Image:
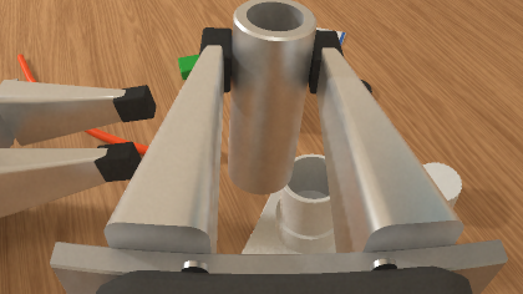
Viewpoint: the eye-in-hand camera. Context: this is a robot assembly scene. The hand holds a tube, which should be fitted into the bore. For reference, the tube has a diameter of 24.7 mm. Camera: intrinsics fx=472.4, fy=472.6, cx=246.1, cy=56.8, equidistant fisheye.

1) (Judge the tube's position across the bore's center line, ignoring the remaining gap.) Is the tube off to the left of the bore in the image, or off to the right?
It's off to the left.

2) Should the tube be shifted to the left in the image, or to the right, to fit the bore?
It should be shifted to the right.

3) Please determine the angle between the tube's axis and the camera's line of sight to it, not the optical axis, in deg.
41 deg

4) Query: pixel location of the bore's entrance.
[313, 177]

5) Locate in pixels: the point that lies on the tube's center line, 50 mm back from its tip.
[270, 63]

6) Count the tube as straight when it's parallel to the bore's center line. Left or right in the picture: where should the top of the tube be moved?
Left

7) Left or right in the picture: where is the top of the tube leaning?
Right

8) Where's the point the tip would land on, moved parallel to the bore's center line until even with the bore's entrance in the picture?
[260, 210]

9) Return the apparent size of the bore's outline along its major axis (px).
56 px

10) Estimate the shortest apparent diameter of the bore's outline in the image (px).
42 px

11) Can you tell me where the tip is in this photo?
[260, 169]

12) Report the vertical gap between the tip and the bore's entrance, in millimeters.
27.0 mm

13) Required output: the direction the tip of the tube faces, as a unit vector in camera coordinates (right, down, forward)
[-0.05, 0.82, 0.58]

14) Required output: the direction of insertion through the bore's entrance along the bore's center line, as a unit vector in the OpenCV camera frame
[0.03, 0.82, 0.58]

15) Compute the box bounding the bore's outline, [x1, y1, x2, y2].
[285, 156, 341, 199]

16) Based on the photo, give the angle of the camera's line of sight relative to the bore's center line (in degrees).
40 deg

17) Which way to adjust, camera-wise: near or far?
Far.

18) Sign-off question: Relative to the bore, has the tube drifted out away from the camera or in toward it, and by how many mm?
In toward the camera, 20.1 mm

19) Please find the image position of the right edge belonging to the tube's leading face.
[292, 172]
